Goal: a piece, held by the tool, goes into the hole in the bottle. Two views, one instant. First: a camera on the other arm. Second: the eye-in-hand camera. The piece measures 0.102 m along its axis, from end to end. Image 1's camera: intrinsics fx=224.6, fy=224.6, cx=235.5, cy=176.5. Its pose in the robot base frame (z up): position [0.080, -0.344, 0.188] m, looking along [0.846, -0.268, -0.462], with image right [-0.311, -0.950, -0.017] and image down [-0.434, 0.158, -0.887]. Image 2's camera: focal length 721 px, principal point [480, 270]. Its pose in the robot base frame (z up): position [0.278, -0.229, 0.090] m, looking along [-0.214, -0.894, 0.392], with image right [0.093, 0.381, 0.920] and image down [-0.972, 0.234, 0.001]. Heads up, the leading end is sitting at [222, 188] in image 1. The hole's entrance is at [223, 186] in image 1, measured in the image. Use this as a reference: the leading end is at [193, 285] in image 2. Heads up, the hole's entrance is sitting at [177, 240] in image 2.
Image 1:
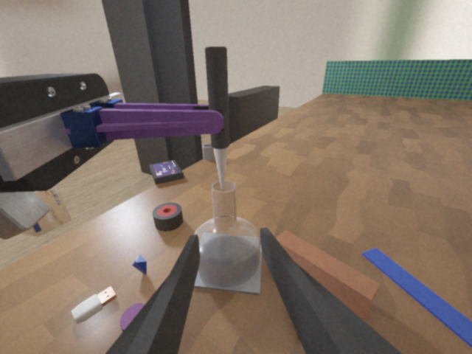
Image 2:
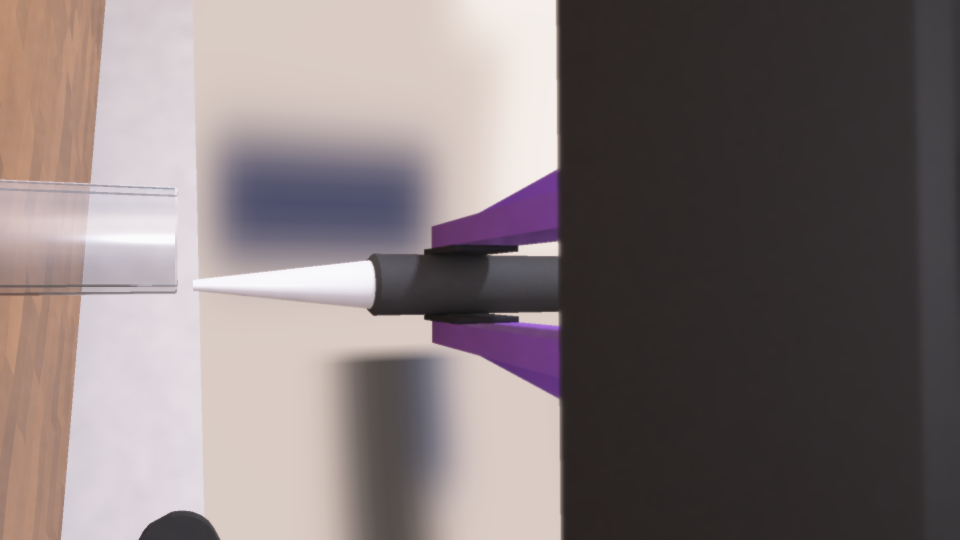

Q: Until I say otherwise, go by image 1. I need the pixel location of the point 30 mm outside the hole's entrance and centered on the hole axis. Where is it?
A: [222, 154]
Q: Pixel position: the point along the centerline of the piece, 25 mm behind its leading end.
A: [221, 160]
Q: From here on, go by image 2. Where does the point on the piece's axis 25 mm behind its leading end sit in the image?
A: [316, 284]
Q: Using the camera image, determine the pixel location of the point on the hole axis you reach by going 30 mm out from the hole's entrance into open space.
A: [324, 243]
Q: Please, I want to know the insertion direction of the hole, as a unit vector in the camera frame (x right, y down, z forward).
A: [-0.92, 0.00, -0.39]
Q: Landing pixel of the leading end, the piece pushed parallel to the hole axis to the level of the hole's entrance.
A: [177, 285]
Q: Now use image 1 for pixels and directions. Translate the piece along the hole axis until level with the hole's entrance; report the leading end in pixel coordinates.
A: [222, 191]
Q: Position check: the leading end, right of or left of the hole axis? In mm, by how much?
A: 1.1 mm left
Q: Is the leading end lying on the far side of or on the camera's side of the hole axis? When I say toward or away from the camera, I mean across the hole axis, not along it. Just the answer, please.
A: Camera's side
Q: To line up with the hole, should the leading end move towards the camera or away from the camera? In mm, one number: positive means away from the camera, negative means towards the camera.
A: 9.1
